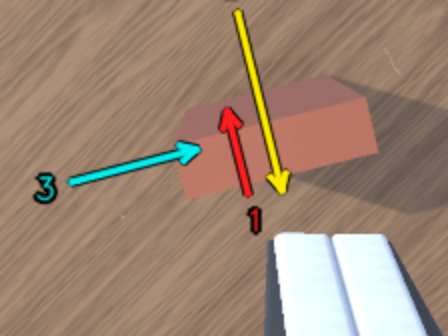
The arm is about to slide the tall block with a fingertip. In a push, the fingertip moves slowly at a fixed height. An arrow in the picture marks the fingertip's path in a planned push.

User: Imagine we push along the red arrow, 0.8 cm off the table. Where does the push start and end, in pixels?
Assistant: From [248, 194] to [227, 111]

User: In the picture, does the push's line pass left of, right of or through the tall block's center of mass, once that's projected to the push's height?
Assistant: Left of it

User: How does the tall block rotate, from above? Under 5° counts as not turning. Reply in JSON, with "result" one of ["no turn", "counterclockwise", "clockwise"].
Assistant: {"result": "clockwise"}
